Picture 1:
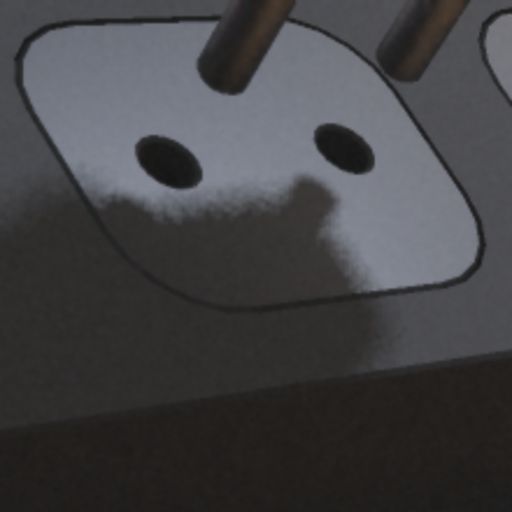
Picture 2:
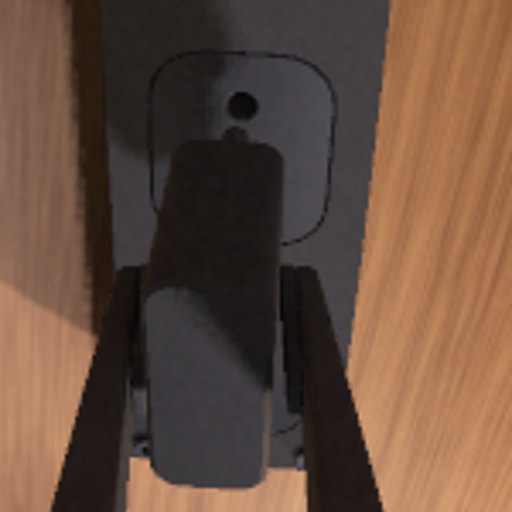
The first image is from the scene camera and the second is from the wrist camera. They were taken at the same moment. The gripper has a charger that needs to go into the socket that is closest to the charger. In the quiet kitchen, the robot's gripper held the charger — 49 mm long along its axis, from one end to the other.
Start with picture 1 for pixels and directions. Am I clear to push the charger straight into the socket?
Yes. It's lined up and straight, so push it straight in.
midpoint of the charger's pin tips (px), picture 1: (310, 73)
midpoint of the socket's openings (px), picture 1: (259, 155)
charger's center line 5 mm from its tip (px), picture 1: (337, 27)
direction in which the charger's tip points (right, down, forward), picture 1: [-0.46, 0.56, 0.69]
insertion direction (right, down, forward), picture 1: [-0.46, 0.56, 0.69]
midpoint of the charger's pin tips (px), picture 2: (235, 184)
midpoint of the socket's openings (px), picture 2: (240, 153)
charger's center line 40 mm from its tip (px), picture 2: (213, 351)
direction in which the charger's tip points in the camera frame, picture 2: [0.09, -0.62, 0.78]
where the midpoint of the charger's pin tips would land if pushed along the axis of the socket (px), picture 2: (239, 153)
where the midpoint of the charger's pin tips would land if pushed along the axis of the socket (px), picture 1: (259, 156)
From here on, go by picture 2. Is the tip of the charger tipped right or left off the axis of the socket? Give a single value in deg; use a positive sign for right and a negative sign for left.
0
